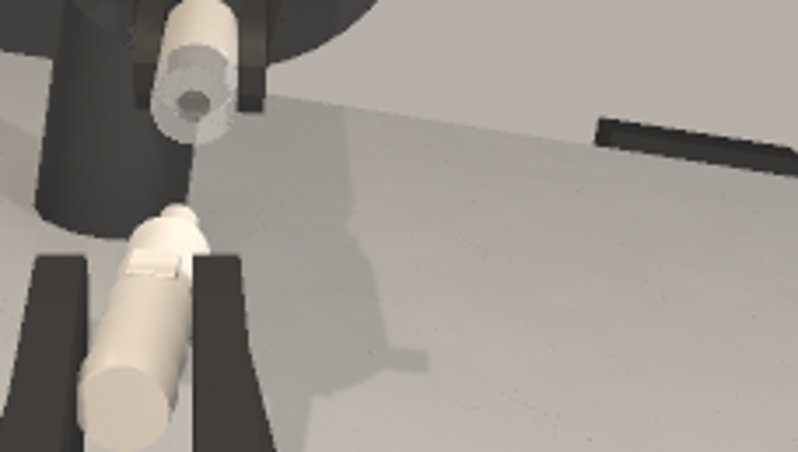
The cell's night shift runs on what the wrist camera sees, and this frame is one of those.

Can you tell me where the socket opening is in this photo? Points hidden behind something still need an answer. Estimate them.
[192, 106]

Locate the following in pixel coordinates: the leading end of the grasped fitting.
[178, 222]

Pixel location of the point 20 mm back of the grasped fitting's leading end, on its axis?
[146, 327]

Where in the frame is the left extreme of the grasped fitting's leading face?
[159, 219]

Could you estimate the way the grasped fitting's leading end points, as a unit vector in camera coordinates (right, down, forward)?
[0.13, -0.24, 0.96]

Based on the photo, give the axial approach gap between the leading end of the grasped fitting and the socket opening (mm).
30.1 mm

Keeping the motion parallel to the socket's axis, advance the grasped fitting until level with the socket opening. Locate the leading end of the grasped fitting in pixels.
[194, 95]

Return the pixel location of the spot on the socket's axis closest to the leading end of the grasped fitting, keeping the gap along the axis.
[177, 235]

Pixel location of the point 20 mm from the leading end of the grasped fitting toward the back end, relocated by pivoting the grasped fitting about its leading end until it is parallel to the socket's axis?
[164, 344]

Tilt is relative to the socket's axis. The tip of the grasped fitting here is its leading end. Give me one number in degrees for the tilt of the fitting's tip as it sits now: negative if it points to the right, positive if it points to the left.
-4.6°

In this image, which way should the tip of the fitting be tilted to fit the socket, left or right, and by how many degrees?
Left, 4.6 degrees

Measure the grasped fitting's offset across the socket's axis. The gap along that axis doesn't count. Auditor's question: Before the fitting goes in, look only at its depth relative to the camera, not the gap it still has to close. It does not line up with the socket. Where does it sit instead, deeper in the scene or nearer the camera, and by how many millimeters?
Nearer the camera, 1.5 mm

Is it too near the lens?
Yes

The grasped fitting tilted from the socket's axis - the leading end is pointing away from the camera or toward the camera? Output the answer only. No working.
away
